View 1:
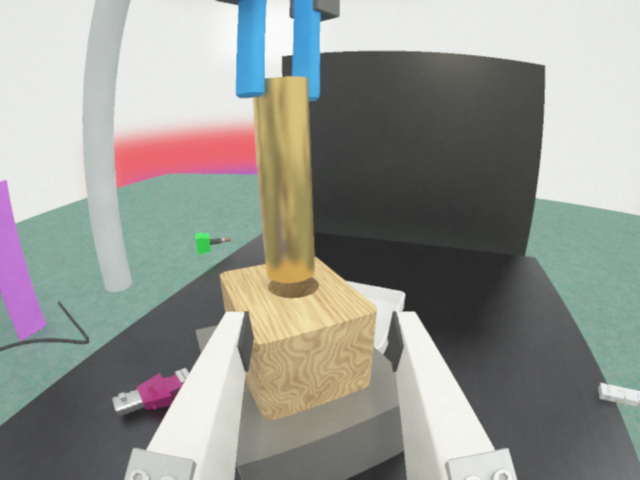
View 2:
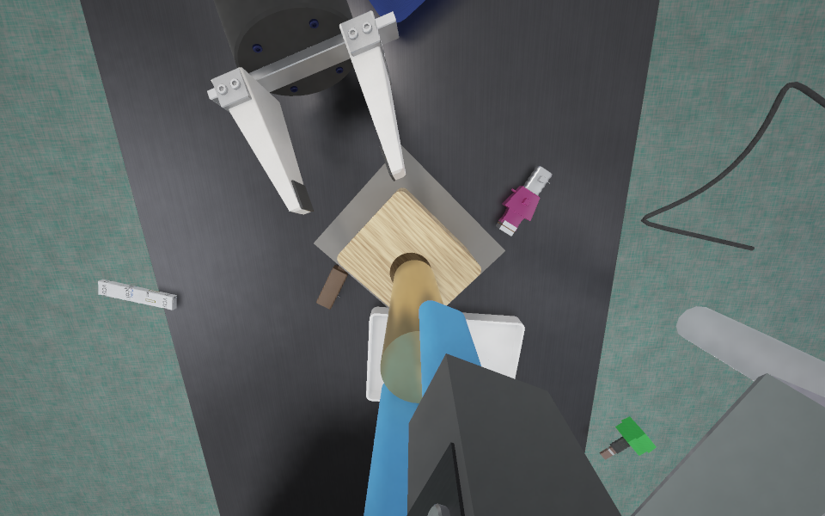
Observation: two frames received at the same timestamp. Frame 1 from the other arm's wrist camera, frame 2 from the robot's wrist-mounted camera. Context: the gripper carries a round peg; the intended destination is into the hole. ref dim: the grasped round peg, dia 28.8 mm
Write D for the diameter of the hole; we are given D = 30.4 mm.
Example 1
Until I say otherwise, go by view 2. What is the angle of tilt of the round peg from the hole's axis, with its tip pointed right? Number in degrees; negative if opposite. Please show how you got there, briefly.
Tip at (414, 280)
50 mm back along its center line: (416, 306)
If it were straight, that would be at (415, 310)
The difference has a component of 1.0 px right
At about 1.85 px/mm, that's 1.0 / 1.85 = 0.5 mm
Its rear end leans asin(0.5 / 50) = 1° that way, so its tip points left
=> -1
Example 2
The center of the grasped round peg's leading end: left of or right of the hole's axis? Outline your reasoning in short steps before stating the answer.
Tip at (414, 280), hole at (410, 272)
Gap along the axis ≈ 8.0 mm
Pushed straight in, it lands at (414, 276)
Its miss has a component of 3.4 px right
Scale that way ≈ 1.38 px/mm
Offset = 3.4 / 1.38 = 2.5 mm
=> Right
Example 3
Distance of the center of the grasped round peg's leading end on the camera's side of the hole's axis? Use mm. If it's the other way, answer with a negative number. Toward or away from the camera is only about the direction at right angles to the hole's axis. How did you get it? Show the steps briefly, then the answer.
View 2: tip at (414, 280), hole at (410, 272)
View 1: tip at (290, 270), hole at (293, 285)
Let g be the gap along the axis, d the offset away from view 2's camera, and s the offset to the right in view 2
s ≈ 2.5 mm
In view 2 it looks 5.0 mm out along the axis: 0.31 g + 0.95 d - 0.02 s = 5.0
In view 1 it looks 8.7 mm out along the axis: 0.88 g + 0.43 d + 0.19 s = 8.7
Solving: g = 8.0 mm, d = 2.7 mm
=> -2.7
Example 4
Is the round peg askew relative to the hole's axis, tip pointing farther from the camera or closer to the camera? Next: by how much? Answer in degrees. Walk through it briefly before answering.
Tip at (414, 280)
50 mm back along its center line: (416, 306)
If it were straight, that would be at (415, 310)
The difference has a component of 4.1 px closer to the camera
At about 1.7 px/mm, that's 4.1 / 1.7 = 2.4 mm
Its rear end leans asin(2.4 / 50) = 3° that way, so its tip points farther from the camera
=> 3 degrees farther
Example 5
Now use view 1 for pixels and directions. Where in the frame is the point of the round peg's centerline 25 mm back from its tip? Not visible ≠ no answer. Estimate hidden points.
(288, 231)
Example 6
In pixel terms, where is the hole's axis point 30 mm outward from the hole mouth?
(291, 237)
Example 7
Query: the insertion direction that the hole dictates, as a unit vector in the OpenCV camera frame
[0.00, 0.93, 0.36]
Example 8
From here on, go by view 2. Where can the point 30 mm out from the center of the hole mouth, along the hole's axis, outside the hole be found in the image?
(410, 287)
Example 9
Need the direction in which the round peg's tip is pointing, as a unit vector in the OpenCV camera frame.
[-0.02, -0.23, 0.97]
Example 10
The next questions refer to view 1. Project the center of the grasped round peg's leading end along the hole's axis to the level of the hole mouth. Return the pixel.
(291, 282)
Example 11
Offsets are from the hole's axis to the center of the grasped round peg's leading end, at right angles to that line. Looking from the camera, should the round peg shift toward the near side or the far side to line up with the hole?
Near side
